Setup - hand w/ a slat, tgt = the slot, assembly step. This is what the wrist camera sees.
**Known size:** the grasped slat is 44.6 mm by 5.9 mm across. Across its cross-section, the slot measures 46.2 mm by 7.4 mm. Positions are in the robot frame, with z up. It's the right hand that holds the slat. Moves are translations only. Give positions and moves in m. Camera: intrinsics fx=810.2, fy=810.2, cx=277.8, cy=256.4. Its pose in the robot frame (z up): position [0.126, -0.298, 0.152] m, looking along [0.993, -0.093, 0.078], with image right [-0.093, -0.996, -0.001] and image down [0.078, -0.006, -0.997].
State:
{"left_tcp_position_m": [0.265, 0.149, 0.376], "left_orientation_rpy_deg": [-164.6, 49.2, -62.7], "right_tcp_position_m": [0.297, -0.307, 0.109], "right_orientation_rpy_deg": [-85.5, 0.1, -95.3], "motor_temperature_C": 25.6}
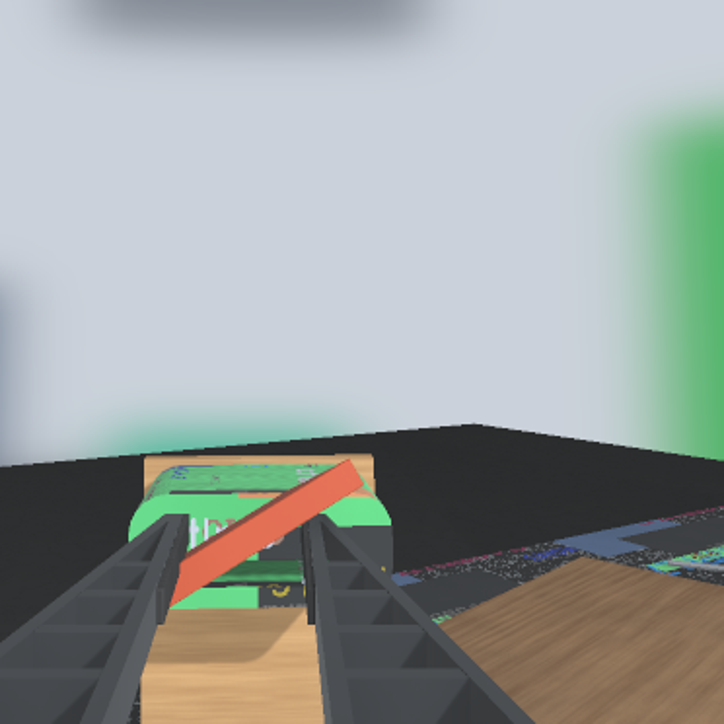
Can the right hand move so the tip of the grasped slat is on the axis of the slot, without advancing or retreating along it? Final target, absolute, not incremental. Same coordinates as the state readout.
[0.296, -0.322, 0.098]
